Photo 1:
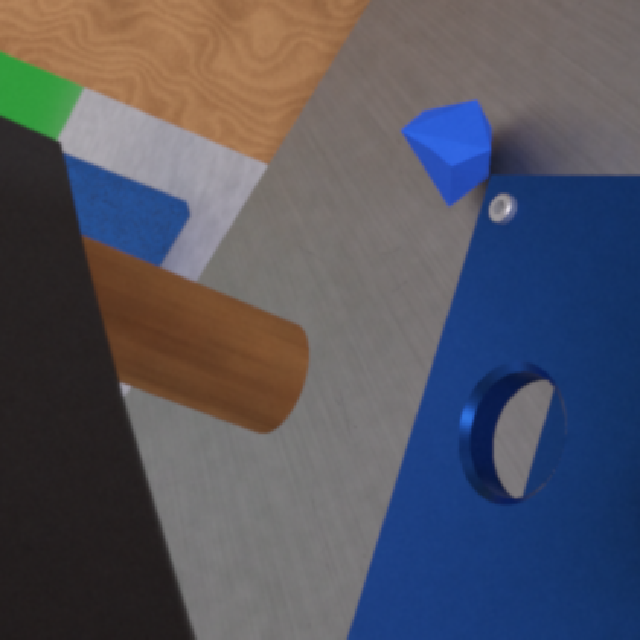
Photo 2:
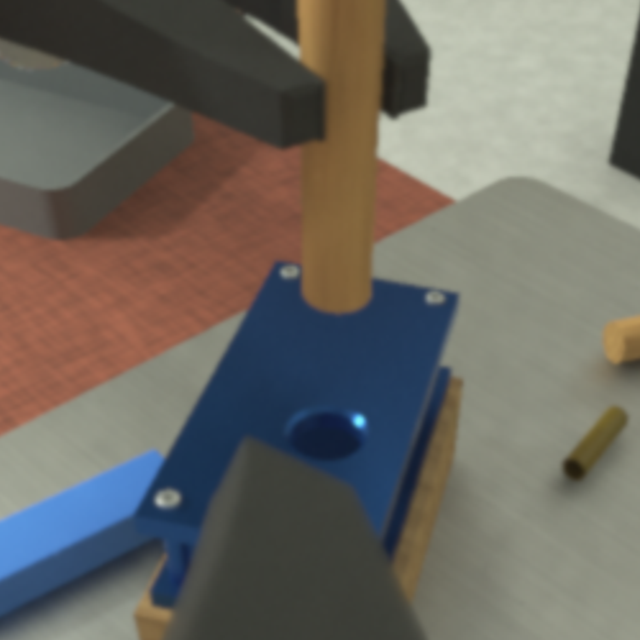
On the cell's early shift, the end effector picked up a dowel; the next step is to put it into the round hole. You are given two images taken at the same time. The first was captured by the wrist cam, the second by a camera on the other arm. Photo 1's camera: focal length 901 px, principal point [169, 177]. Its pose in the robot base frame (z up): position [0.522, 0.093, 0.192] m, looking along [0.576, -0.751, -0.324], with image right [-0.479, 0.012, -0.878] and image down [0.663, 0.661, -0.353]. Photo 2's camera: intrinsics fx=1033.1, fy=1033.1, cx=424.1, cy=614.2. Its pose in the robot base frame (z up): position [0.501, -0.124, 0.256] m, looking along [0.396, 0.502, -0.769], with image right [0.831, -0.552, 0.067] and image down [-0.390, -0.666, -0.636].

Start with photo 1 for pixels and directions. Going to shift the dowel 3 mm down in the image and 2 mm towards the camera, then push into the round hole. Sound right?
Not yet. That move goes the wrong way. Swing the dowel's rear end 2° down in the image, pivoting on its tip. Shift the dowel 3 mm up in the image and 2 mm towards the camera. Then push it straight in.

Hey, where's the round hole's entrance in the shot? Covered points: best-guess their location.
[508, 430]

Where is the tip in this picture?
[276, 377]

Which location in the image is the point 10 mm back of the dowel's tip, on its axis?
[202, 348]

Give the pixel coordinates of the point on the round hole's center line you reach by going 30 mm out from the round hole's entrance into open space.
[316, 364]

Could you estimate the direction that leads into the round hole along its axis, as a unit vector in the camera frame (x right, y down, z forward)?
[0.88, 0.35, 0.32]

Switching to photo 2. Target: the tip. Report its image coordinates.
[336, 291]

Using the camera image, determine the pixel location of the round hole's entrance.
[326, 432]

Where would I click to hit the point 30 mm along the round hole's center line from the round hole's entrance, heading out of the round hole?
[325, 315]

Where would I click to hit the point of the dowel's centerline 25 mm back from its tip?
[339, 171]

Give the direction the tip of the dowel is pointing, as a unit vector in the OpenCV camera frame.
[-0.08, 0.60, 0.80]

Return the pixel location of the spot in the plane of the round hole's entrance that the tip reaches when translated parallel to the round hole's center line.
[336, 425]

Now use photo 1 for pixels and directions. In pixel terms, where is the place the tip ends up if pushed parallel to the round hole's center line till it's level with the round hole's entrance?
[494, 450]
